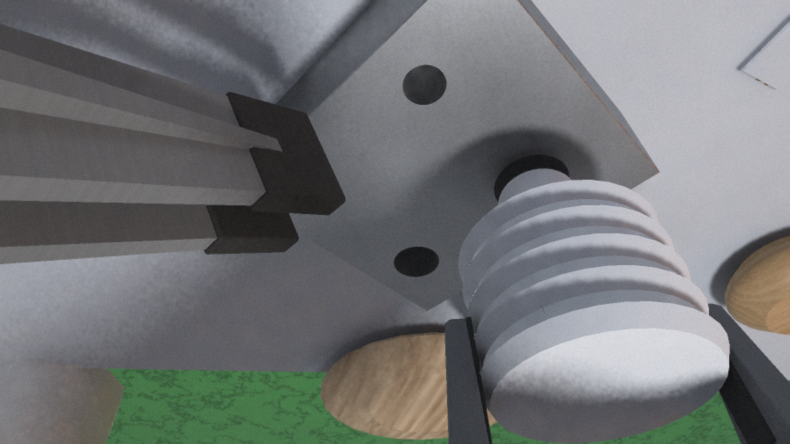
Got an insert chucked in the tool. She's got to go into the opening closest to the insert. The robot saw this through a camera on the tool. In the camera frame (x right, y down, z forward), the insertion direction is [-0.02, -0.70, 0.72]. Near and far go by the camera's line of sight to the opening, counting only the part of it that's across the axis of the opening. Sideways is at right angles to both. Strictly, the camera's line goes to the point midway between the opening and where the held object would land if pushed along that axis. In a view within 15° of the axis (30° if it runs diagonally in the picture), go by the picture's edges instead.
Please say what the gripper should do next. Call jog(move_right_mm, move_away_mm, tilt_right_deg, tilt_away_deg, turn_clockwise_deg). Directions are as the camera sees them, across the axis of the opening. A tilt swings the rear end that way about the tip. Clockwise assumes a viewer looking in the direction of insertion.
jog(0.0, 0.1, 0, 0, 0)

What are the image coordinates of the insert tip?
[535, 197]

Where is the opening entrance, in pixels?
[531, 185]

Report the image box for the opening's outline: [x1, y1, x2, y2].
[493, 154, 569, 212]

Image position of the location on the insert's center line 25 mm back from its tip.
[556, 256]

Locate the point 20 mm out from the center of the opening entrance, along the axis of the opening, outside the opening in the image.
[546, 228]

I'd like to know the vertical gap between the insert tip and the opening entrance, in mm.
6.1

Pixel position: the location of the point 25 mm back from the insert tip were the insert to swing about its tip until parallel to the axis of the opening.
[556, 256]

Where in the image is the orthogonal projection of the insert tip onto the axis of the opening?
[535, 197]
